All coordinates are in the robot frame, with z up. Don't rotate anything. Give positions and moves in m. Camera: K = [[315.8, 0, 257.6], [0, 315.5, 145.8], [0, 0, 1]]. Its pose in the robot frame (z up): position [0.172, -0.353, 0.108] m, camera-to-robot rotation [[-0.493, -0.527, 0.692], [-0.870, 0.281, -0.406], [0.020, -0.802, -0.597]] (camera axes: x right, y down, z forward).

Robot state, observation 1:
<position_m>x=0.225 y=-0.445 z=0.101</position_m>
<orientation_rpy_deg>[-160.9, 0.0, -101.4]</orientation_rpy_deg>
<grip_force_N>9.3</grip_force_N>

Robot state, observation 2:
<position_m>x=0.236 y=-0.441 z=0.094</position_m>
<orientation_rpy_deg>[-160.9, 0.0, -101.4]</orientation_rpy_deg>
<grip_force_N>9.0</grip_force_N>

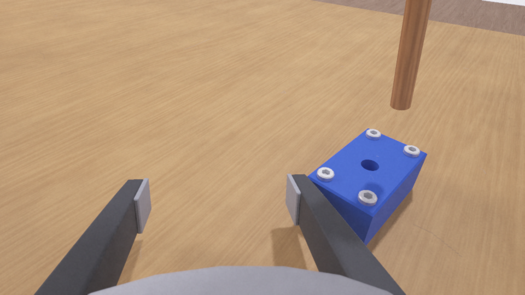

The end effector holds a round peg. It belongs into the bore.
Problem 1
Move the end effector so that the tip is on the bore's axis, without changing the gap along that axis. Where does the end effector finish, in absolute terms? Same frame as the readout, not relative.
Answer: x=0.239 y=-0.439 z=0.094
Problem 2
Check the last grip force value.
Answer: 9.0 N
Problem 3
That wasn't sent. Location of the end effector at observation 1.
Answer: x=0.225 y=-0.445 z=0.101
